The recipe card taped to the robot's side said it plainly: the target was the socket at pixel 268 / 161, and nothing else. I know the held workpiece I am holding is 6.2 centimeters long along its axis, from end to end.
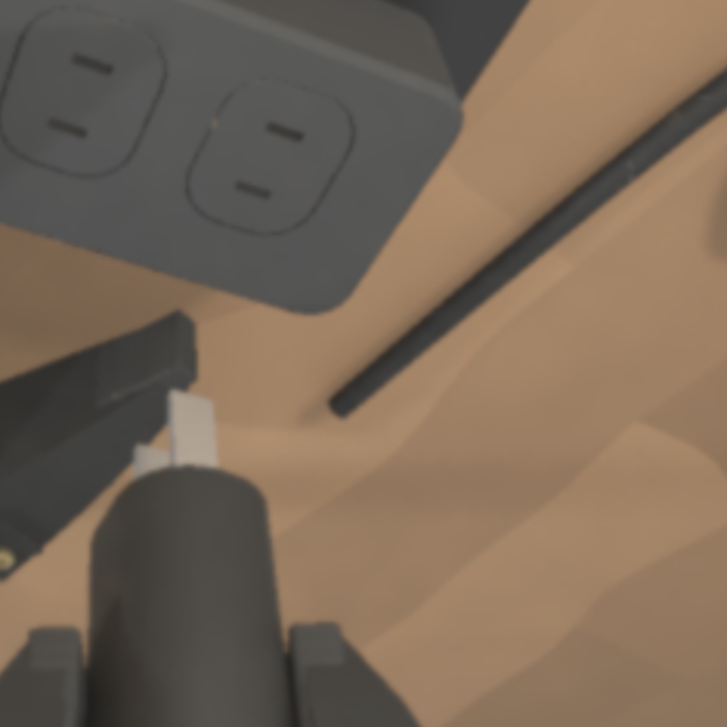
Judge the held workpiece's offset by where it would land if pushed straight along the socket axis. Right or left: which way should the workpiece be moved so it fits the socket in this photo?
right
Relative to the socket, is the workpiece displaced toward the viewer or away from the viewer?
Away from the viewer
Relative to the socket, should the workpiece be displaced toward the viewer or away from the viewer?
Toward the viewer
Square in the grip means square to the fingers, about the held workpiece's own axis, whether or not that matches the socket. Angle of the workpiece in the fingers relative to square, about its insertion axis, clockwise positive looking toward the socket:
+24°
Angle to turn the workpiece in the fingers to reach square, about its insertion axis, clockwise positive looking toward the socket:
-24°
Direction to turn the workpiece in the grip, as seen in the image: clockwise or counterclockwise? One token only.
counterclockwise
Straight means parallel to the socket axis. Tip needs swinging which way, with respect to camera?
Away from the camera.
